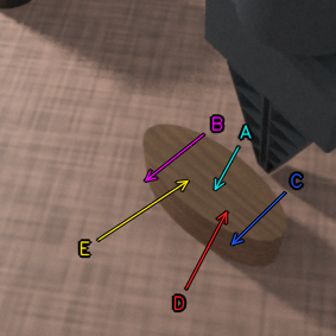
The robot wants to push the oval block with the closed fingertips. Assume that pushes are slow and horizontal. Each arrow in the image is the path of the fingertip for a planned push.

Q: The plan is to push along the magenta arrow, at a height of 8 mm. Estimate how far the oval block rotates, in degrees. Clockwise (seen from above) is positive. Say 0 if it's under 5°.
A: -42
